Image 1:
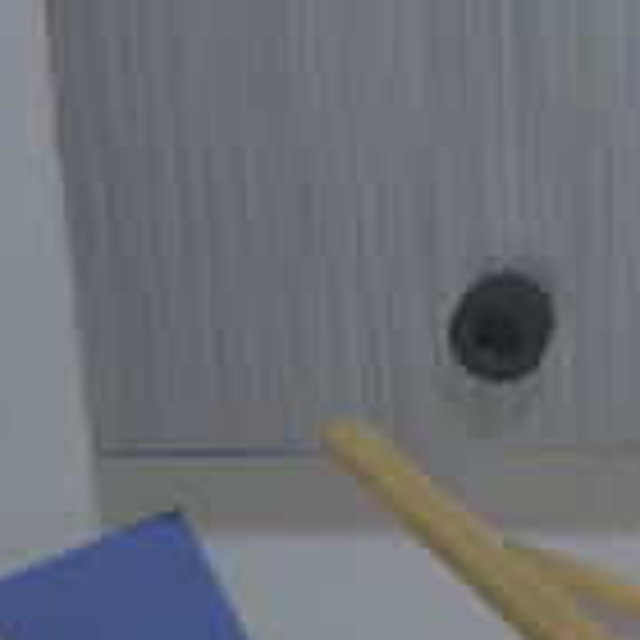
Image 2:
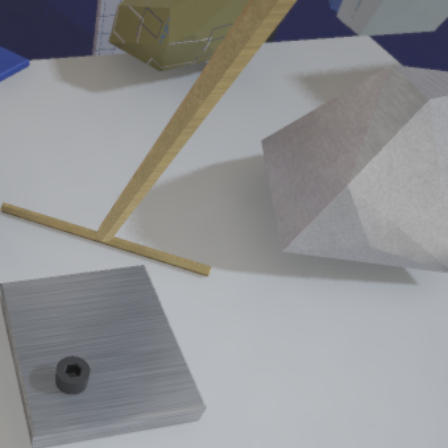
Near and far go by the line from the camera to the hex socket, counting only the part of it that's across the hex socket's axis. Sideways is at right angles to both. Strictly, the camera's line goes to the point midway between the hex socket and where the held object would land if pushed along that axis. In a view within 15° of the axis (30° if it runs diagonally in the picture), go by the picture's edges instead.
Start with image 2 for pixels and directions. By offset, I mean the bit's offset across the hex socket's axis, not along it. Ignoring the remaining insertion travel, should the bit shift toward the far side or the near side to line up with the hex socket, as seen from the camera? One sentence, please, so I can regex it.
It should shift toward the near side.
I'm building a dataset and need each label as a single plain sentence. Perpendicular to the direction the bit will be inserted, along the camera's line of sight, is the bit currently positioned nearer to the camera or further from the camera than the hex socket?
It is positioned further from the camera.
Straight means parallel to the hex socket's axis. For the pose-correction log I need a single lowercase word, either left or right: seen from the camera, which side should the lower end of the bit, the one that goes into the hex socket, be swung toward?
right
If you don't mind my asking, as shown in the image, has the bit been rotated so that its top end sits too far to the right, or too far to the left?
Its top end sits 11° too far to the right.
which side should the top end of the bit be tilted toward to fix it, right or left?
left
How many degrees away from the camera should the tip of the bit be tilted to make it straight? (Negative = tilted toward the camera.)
-27°
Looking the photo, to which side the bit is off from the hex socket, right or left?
Right
